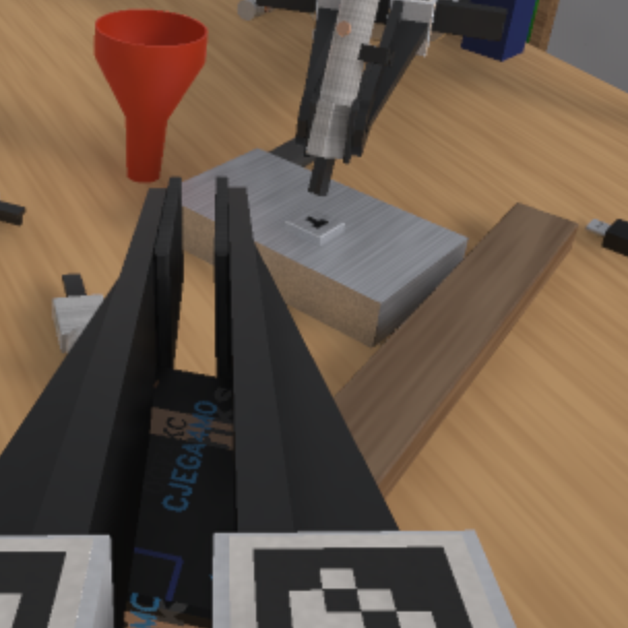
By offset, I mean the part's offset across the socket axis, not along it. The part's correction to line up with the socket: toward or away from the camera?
Toward
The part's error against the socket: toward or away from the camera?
Away
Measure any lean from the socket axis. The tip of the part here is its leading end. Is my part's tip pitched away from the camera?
No.
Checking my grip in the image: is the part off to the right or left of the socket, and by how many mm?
Left, 1.0 mm
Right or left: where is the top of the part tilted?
right
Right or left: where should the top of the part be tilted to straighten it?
left
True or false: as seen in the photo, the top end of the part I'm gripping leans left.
False
